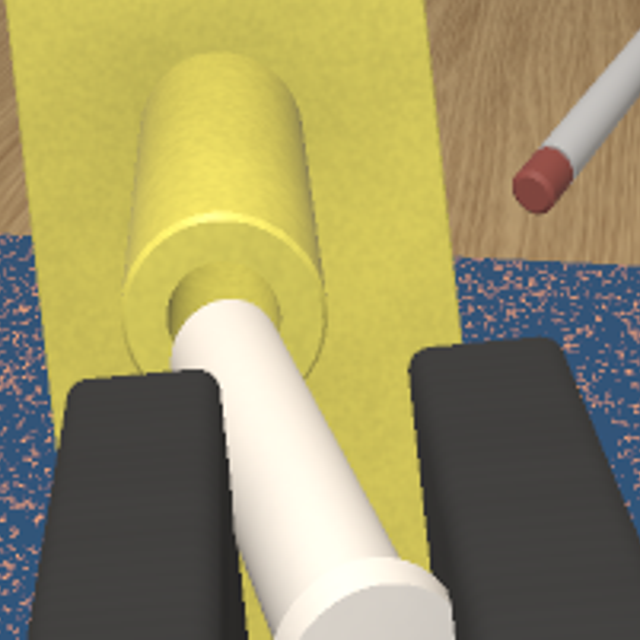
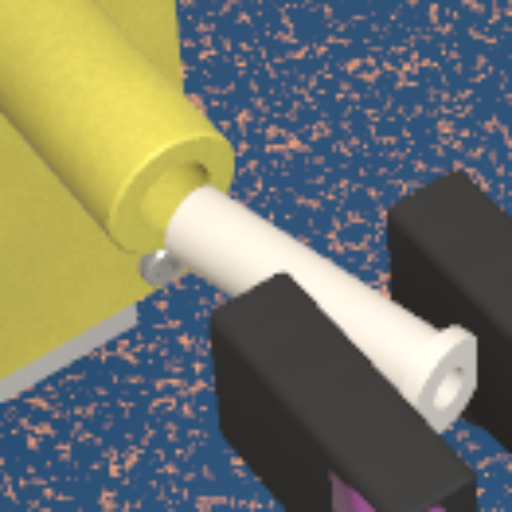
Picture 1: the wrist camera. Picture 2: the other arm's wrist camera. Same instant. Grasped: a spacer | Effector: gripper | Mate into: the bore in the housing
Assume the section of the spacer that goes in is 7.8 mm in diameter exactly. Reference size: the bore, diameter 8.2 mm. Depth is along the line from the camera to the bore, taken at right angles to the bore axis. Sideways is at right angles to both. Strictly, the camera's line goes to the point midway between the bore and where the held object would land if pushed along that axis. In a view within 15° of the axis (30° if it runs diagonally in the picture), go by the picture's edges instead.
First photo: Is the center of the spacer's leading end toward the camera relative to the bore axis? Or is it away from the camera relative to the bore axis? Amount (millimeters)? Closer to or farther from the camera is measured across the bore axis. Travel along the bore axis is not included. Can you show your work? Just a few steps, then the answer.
The first photo: tip at (225, 356), bore at (223, 318)
The second photo: tip at (192, 221), bore at (174, 196)
Let g be the gap along the axis, d the offset away from the first photo's camera, and s the offset to the right in the first photo
s ≈ 0.1 mm
In the first photo it looks 2.4 mm out along the axis: 0.49 g + 0.87 d = 2.4
In the second photo it looks 3.0 mm out along the axis: 0.82 g + 0.5 d + 0.27 s = 3.0
Solving: g = 3.0 mm, d = 1.1 mm
=> Away, 1.1 mm
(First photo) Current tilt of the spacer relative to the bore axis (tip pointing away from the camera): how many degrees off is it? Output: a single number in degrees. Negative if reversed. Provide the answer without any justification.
3
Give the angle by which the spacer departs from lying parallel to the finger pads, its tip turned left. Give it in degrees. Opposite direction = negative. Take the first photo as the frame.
14
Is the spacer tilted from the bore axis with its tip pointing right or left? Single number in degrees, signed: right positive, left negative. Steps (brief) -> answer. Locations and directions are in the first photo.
Tip at (225, 356)
20 mm back along its center line: (310, 541)
If it were straight, that would be at (229, 563)
The difference has a component of 82.3 px right
At about 17.72 px/mm, that's 82.3 / 17.72 = 4.6 mm
Its tail end leans asin(4.6 / 20) = 13° that way, so its tip points left
=> -13
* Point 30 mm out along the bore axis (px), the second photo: (358, 399)
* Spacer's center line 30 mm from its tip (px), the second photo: (434, 379)
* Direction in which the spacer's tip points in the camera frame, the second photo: [-0.74, -0.38, 0.56]
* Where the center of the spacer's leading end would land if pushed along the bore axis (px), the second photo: (175, 203)
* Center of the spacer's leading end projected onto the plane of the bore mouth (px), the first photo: (225, 332)
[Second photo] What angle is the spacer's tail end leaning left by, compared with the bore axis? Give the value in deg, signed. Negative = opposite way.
-13
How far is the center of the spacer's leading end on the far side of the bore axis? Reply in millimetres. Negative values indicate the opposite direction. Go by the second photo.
1.0
